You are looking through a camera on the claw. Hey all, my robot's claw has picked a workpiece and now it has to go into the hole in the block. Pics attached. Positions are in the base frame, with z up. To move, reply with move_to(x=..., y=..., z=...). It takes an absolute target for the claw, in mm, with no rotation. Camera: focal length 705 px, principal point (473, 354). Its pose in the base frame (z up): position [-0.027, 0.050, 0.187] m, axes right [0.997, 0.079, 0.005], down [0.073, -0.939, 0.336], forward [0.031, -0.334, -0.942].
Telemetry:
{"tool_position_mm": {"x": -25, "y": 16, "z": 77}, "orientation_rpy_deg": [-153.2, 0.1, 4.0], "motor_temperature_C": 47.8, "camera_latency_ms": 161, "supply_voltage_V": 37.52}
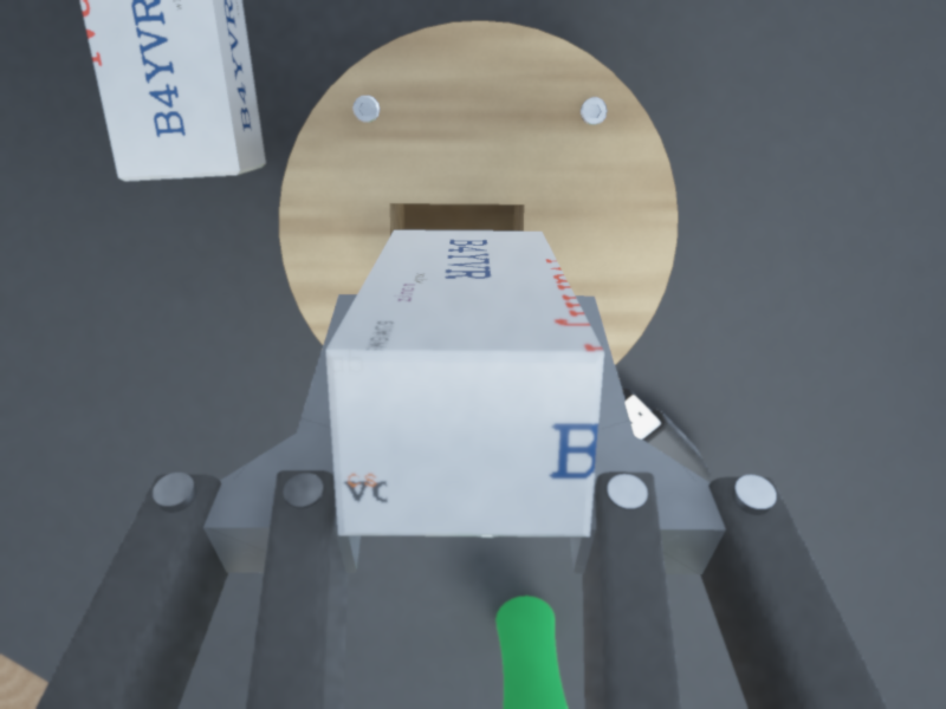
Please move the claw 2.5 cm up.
move_to(x=-25, y=16, z=102)
